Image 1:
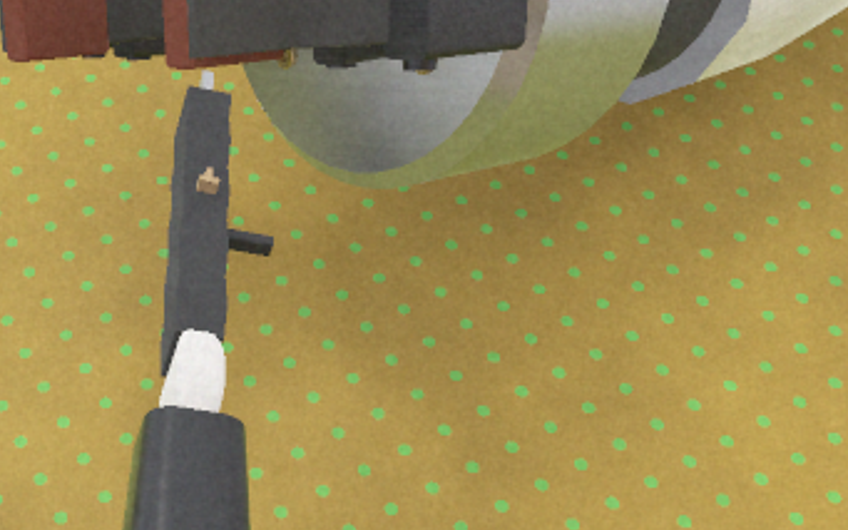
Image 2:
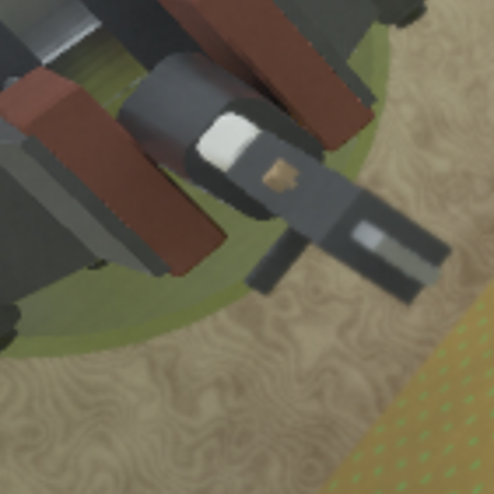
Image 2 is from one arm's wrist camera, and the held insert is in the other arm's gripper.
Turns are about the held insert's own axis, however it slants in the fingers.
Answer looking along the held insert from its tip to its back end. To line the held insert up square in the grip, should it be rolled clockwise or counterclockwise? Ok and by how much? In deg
12.1 deg clockwise
